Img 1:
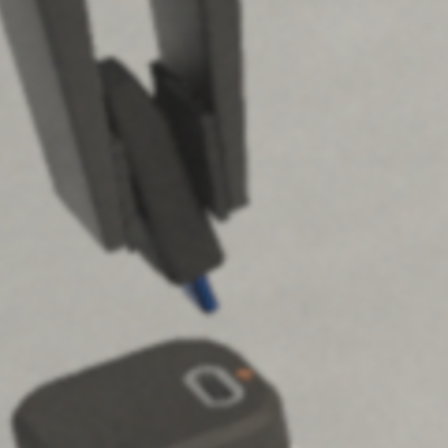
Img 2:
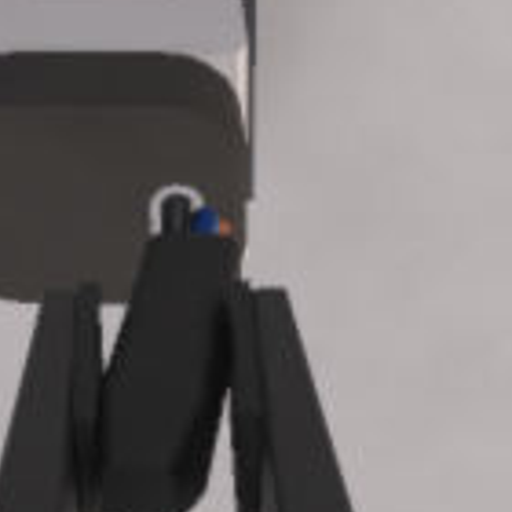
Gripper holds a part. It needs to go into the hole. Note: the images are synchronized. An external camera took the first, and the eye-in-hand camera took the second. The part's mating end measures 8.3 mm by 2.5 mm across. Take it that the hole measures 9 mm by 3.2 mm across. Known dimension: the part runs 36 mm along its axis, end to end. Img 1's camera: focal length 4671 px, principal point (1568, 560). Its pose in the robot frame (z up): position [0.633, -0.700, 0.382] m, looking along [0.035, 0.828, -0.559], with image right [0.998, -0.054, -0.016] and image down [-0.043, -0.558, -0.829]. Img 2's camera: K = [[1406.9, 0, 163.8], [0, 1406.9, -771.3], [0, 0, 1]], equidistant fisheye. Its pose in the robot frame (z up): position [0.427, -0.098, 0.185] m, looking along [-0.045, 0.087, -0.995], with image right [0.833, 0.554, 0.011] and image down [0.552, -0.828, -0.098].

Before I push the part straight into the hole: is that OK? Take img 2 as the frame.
Not yet. Tilt the part's tail end 10 deg right, pivoting on its tip. Shift the part 2.6 mm left and 5.1 mm away from the camera. Then guide it straight in.

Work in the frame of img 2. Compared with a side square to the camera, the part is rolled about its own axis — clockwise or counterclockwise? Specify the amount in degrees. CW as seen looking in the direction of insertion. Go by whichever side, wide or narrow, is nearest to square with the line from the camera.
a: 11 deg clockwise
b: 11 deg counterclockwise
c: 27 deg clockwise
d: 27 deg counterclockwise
b

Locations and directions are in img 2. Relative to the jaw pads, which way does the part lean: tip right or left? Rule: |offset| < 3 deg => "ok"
right

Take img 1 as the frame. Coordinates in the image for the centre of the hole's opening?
(213, 386)

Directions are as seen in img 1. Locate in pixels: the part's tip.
(202, 301)

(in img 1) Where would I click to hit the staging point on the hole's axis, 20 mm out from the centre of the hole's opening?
(186, 254)

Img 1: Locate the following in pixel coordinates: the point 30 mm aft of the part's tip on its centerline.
(123, 114)

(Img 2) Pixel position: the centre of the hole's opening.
(177, 227)

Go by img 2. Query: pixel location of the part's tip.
(205, 239)

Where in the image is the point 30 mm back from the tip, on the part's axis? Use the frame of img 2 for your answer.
(151, 447)

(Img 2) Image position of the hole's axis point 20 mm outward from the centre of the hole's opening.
(181, 346)

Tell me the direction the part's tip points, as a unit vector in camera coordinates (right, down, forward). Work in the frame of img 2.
[0.16, 0.09, 0.98]

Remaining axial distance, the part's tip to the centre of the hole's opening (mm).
9.7 mm

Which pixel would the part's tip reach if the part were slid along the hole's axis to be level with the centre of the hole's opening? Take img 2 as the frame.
(201, 186)

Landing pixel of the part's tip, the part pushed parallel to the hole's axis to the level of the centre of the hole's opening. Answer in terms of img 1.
(215, 364)

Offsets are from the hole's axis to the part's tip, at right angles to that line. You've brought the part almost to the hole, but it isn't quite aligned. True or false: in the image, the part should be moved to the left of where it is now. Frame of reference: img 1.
True

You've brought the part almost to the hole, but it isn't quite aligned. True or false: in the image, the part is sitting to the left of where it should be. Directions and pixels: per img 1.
False

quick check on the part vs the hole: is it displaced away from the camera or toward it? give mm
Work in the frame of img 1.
away from the camera, 5.7 mm

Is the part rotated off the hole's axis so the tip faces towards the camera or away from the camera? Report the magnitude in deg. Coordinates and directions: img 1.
away, 3 deg

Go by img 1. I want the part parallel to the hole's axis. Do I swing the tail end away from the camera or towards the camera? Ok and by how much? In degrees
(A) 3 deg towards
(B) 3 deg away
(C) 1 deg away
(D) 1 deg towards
B
